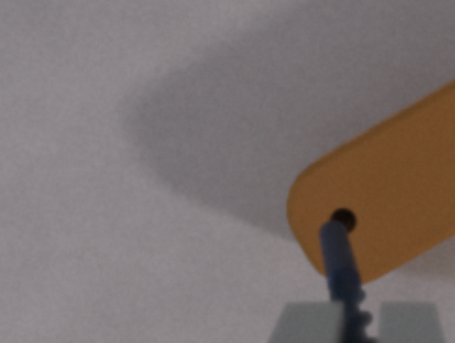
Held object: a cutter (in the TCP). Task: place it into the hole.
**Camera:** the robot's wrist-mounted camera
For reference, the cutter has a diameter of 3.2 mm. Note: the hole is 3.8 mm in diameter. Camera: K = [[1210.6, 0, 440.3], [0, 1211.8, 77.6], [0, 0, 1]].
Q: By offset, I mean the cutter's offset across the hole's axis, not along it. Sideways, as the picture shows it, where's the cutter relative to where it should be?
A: Too far right

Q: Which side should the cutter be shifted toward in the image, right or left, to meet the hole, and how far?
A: Left, 1 mm

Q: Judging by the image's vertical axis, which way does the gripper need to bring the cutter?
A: Down

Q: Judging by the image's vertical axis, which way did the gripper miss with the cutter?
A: Up

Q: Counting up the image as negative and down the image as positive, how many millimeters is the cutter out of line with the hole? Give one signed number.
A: -2 mm

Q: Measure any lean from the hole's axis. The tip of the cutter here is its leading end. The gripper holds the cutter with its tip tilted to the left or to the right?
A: The tip is tilted to the left.

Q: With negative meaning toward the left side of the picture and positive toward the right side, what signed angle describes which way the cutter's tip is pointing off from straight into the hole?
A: -8°

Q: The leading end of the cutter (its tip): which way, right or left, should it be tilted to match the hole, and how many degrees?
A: Right, 8°

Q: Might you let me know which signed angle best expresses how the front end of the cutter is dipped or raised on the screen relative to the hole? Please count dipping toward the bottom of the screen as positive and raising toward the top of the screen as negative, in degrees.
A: -2°
